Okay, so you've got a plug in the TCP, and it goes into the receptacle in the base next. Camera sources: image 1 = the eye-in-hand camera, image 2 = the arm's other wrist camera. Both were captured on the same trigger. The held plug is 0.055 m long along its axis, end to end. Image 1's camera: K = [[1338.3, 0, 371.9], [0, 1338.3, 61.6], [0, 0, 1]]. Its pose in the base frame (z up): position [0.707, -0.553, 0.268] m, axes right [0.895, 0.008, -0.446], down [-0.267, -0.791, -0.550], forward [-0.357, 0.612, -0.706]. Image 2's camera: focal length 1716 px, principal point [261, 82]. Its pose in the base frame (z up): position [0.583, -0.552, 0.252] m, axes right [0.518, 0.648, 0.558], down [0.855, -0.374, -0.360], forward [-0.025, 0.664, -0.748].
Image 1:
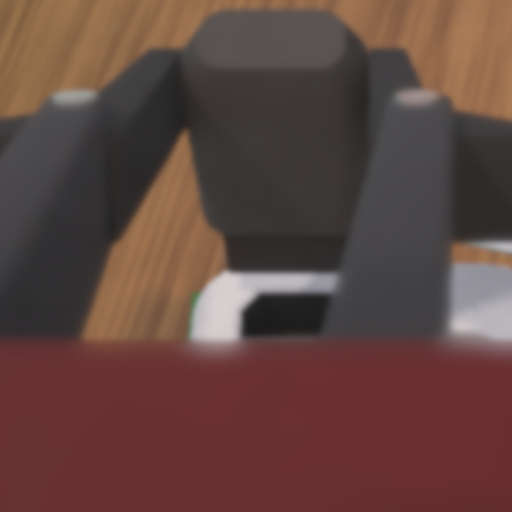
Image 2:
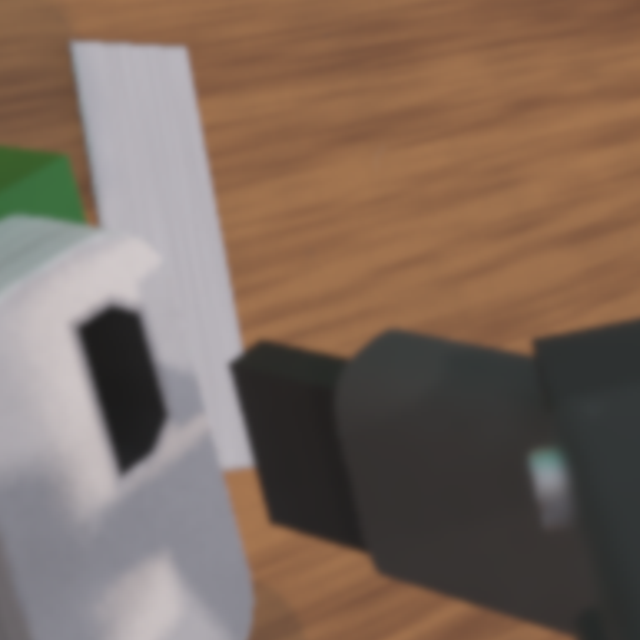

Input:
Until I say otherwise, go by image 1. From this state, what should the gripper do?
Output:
It's lined up and straight, so slide it straight in.
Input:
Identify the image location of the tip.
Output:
[291, 251]
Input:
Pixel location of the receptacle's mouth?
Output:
[297, 316]
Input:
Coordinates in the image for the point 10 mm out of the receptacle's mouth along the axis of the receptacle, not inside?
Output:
[294, 288]
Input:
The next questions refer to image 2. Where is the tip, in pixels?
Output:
[273, 422]
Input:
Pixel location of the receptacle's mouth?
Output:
[126, 383]
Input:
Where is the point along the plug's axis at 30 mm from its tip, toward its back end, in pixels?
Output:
[512, 484]
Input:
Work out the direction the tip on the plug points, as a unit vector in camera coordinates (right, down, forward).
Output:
[-0.73, -0.06, 0.68]
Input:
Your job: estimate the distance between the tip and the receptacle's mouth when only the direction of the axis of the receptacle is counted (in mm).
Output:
23 mm
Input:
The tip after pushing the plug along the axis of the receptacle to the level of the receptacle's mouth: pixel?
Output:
[125, 384]
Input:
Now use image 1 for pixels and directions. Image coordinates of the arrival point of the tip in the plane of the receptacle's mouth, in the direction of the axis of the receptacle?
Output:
[297, 317]
